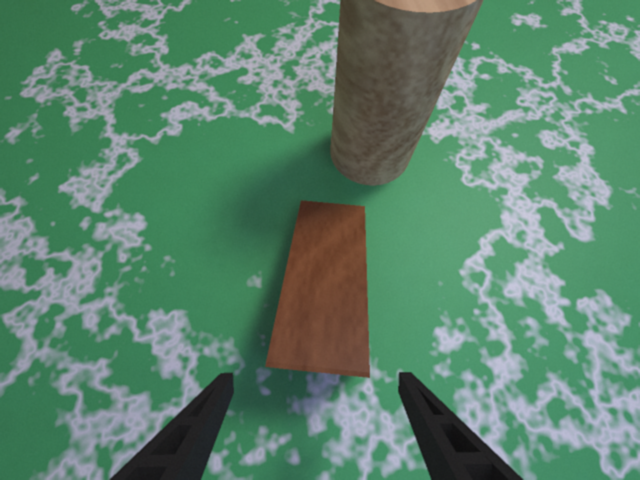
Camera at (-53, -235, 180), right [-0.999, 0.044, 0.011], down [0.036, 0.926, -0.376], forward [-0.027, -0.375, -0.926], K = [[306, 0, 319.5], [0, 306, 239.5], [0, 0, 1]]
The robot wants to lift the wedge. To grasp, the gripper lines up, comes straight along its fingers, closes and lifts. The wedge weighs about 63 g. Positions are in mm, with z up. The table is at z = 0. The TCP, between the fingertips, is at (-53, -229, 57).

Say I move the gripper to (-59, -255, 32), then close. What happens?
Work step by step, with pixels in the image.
Open fingertips: (263, 318) and (390, 317)
Their height above the table: 32 mm
Way in: clear.
The fingers overlap it by 13 mm from their tips.
Width at the pads: 42 mm
Once gripped, the pads press on it about 5° from head-on.
Weight: about 63 g
Center of mass: (323, 298)
The pads can hold that.
Answer: It's held firmly, and lifts cleanly.
